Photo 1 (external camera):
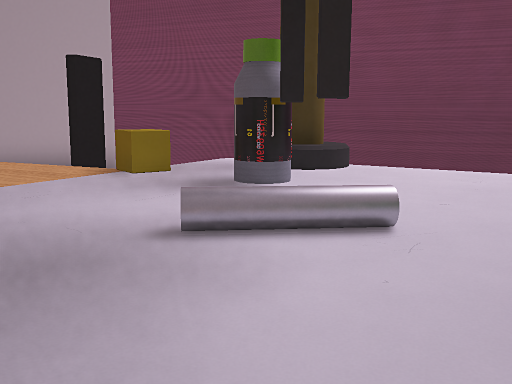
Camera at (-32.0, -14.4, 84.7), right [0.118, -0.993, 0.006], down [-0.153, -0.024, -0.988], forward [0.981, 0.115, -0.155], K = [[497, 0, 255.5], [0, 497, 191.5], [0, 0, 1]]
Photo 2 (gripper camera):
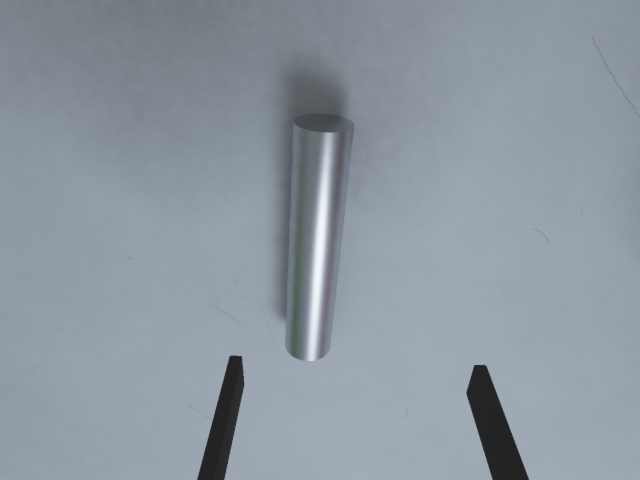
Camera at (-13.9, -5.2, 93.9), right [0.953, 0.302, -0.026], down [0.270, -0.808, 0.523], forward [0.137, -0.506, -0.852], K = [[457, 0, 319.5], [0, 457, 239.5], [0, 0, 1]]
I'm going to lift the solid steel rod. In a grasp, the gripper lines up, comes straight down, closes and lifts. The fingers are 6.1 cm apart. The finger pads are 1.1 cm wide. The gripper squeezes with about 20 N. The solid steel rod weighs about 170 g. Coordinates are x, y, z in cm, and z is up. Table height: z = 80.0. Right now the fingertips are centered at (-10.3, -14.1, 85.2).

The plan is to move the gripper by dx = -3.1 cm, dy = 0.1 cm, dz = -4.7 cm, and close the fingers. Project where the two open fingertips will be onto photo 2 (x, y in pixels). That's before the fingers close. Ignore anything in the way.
(178, 243) and (353, 250)

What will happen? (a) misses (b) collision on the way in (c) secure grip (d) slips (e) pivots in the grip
c
